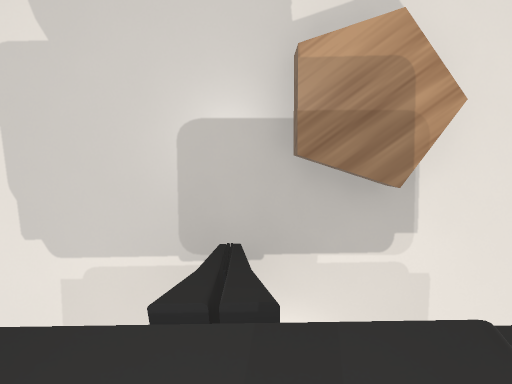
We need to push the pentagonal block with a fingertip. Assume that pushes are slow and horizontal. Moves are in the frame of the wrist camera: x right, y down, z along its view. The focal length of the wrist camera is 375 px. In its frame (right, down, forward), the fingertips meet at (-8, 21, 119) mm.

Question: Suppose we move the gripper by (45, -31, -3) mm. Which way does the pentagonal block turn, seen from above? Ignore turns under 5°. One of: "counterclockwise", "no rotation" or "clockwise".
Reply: counterclockwise
